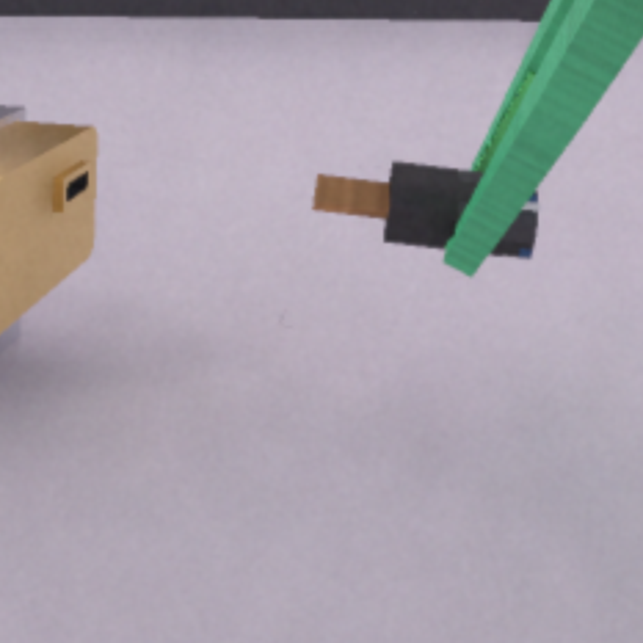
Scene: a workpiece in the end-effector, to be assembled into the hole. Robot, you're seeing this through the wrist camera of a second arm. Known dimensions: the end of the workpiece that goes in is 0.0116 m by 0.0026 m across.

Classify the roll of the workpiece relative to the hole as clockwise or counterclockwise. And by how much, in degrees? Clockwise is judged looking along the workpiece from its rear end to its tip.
16.9° counterclockwise
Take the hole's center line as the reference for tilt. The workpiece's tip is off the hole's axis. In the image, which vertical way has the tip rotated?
Up
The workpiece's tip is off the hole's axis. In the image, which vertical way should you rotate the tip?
Down
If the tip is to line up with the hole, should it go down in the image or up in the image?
down
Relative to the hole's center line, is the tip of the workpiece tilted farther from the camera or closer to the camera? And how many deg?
8.1° closer
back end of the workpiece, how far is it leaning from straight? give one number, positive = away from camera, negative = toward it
+8.1°
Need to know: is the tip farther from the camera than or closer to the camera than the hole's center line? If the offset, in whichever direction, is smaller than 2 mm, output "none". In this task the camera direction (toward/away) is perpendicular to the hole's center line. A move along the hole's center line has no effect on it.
none
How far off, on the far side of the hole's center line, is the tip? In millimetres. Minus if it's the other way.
-0.7
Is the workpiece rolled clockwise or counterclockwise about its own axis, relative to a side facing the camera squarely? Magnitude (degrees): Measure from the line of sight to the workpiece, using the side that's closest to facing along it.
32.1° counterclockwise
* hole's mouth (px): [77, 186]
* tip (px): [314, 191]
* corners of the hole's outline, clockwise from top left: [66, 184], [88, 169], [88, 188], [65, 203]
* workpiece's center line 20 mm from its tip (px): [407, 203]
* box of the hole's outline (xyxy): [65, 169, 88, 203]
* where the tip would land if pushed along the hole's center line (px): [78, 172]
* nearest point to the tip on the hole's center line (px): [314, 205]
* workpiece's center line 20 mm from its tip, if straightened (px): [407, 199]
